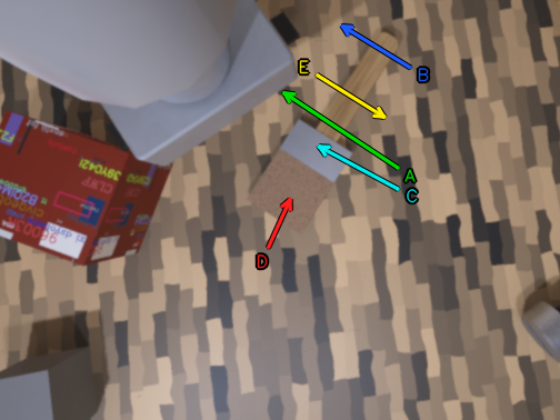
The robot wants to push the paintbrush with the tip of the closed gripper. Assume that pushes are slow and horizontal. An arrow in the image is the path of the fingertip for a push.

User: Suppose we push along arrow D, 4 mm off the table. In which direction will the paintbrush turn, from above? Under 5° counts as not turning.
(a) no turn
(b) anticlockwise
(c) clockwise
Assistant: a
